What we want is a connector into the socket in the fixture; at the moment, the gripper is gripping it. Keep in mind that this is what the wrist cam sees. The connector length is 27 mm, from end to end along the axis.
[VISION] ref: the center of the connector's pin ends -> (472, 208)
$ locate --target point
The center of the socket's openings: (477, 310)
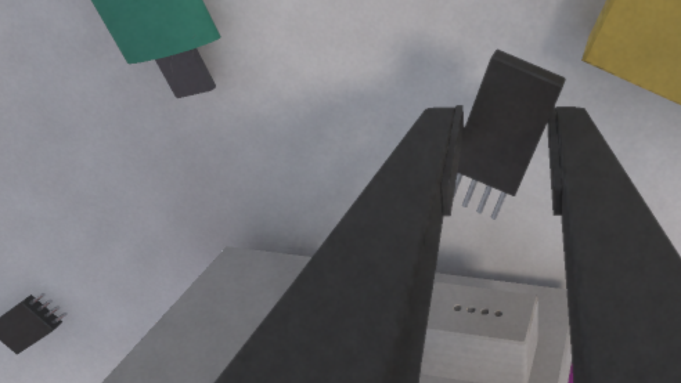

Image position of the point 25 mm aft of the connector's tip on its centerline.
(524, 78)

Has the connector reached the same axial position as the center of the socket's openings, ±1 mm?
No

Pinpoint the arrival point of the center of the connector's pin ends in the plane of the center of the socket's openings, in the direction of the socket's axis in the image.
(477, 317)

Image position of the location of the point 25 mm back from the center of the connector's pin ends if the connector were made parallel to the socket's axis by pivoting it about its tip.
(465, 67)

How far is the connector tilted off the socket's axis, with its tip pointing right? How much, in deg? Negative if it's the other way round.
-20.0

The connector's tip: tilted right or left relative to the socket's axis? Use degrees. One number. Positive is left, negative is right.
20.0

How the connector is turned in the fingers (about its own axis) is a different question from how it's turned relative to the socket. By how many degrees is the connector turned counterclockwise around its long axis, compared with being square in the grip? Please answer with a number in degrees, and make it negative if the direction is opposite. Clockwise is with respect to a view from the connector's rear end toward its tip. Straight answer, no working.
-11.7

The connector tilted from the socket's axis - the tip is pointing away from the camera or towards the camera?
Away

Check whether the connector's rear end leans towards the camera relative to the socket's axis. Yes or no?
Yes

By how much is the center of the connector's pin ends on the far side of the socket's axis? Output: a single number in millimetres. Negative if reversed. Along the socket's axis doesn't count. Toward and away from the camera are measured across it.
-1.8

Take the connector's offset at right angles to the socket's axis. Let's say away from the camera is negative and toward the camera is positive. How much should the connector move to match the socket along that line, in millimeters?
-1.8 mm

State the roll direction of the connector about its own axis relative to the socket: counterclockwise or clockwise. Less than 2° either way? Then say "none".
none
